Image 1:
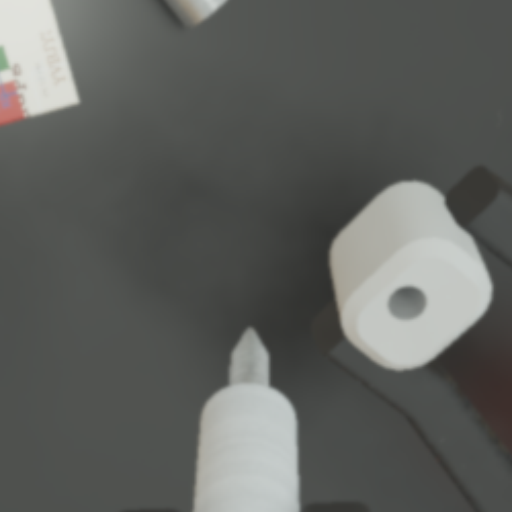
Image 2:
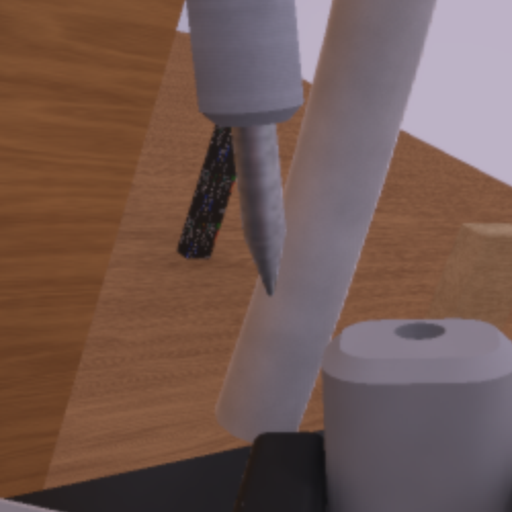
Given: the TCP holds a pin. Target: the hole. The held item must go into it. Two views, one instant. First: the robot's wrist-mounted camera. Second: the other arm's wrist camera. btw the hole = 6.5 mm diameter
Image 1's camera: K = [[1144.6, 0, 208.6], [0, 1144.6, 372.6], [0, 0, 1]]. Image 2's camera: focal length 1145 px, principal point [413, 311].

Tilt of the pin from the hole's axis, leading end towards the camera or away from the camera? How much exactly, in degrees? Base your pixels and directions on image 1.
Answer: 1 deg towards
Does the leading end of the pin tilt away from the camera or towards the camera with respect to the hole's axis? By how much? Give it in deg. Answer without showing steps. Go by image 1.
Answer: 1 deg towards
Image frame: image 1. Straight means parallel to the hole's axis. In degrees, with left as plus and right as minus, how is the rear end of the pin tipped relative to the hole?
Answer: +2°
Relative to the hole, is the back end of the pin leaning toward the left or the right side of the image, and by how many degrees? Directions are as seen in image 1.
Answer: Toward the left side, 2 degrees
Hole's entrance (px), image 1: [407, 303]
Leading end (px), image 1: [250, 329]
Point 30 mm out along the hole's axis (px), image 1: [437, 404]
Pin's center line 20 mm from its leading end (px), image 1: [248, 398]
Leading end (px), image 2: [270, 295]
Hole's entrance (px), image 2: [419, 331]
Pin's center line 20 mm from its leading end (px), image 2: [256, 151]
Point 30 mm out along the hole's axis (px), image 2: [416, 89]
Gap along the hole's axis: 0.2 mm
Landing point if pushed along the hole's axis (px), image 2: [271, 296]
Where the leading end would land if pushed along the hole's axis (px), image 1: [250, 329]
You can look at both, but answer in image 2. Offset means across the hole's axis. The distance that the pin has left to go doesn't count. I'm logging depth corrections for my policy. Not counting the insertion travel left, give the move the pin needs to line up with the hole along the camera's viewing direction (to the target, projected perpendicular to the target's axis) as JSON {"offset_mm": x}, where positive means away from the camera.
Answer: {"offset_mm": -17.4}
